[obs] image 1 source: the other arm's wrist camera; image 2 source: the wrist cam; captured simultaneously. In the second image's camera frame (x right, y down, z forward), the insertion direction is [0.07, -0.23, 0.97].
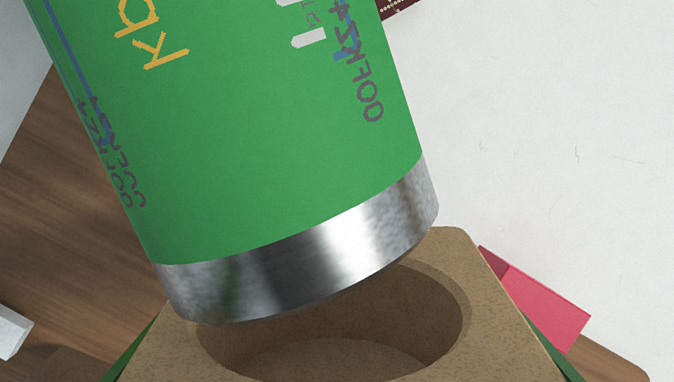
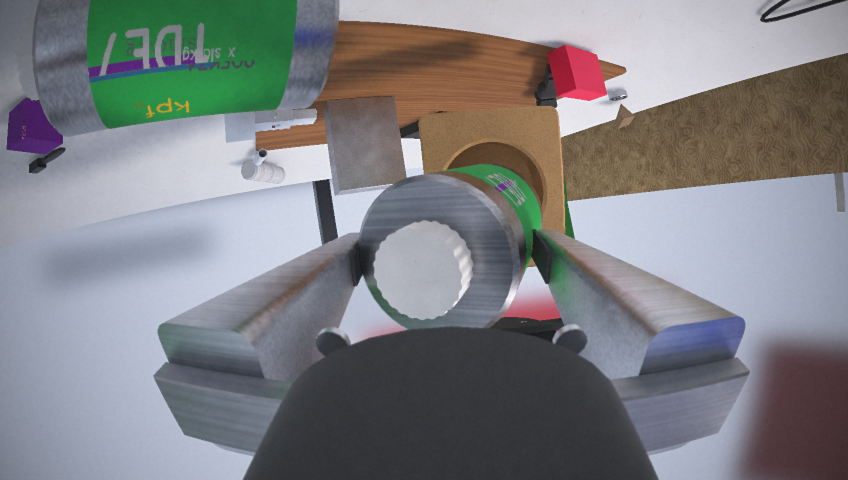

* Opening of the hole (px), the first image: [329, 299]
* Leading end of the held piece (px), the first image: [307, 250]
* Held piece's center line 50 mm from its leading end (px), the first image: [216, 19]
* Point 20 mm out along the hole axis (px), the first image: [327, 221]
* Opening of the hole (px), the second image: [493, 194]
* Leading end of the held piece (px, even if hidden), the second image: [490, 216]
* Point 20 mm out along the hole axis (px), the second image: [497, 198]
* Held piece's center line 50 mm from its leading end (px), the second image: [465, 236]
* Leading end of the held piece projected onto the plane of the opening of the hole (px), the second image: [487, 211]
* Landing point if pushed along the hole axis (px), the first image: [309, 321]
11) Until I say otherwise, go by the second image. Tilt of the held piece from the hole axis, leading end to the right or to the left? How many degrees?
Right, 19 degrees
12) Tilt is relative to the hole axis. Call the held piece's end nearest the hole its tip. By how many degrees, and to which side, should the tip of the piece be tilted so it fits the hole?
19° to the left
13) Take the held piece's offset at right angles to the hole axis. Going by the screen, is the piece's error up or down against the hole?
The error is down on the screen.
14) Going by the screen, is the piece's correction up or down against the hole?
The correction is up on the screen.
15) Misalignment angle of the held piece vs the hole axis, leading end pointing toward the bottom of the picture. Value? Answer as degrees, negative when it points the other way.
-1
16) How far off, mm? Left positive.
3.2 mm
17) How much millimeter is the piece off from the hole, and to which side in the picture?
3.2 mm to the left
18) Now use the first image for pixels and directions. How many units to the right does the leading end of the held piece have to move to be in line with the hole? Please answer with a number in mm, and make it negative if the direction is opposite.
4.6
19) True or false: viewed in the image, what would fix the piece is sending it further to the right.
True
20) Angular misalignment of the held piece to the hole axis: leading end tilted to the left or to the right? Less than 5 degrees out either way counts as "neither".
Right
